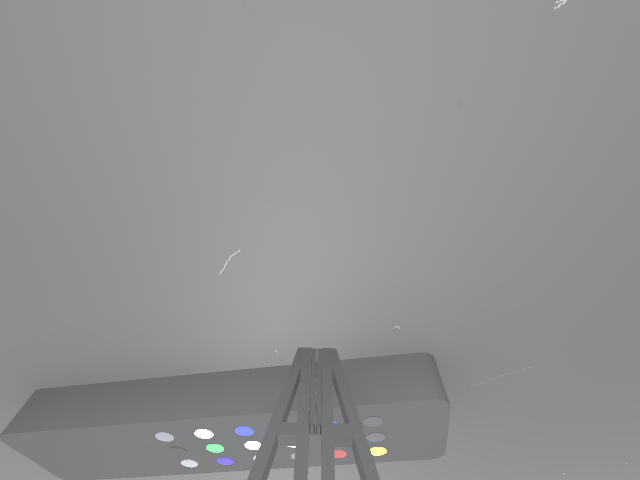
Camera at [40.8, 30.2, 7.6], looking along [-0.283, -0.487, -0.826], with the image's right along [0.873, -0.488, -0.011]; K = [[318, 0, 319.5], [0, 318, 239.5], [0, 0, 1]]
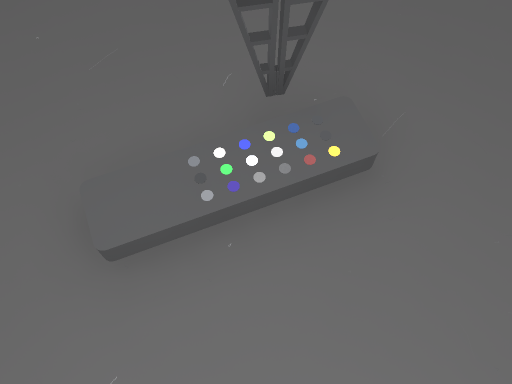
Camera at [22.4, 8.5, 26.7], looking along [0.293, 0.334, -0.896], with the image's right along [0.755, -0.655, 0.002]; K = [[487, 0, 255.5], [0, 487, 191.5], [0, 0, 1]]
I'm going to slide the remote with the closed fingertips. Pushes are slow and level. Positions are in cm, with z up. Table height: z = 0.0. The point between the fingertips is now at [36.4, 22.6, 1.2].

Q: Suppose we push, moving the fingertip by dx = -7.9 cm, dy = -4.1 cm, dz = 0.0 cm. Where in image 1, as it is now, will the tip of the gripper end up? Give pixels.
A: [209, 454]

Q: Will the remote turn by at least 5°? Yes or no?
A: Yes

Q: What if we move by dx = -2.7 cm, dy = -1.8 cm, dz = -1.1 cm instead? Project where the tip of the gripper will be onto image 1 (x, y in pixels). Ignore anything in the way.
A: [281, 373]

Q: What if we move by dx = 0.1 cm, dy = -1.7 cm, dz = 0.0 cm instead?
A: [344, 378]

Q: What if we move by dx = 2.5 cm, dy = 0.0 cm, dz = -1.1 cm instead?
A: [384, 300]
